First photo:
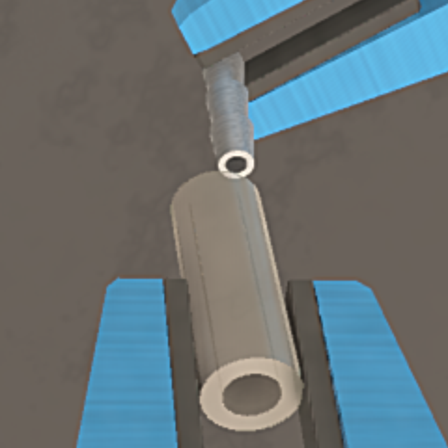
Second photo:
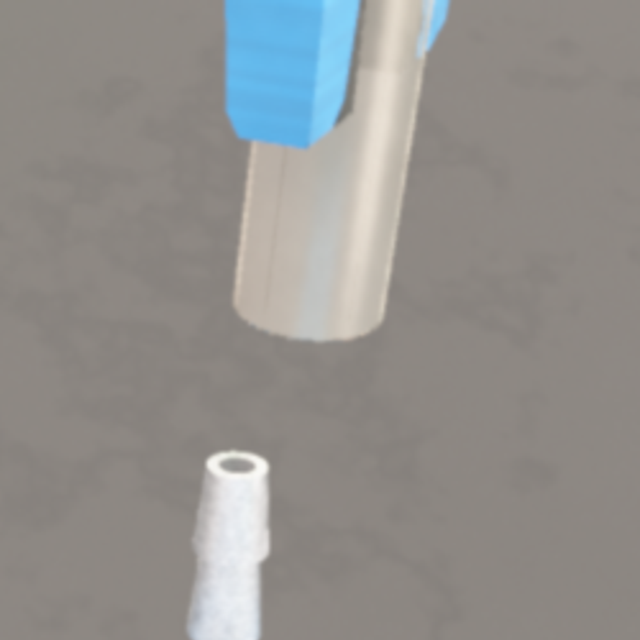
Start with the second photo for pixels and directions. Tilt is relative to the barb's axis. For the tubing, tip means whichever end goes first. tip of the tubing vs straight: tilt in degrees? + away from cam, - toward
+3°
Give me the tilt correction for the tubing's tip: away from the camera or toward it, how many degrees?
Toward the camera, 3°
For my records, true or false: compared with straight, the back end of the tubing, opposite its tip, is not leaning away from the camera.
True
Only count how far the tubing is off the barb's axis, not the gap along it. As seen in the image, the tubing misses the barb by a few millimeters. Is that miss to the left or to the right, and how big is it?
To the right, 3.4 mm
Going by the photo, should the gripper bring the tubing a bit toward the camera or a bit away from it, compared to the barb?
A bit toward the camera, 2.3 mm.
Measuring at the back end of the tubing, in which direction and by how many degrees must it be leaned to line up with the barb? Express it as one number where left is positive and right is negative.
+2°
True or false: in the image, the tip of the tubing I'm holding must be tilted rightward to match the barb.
True
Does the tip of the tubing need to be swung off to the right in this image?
Yes.
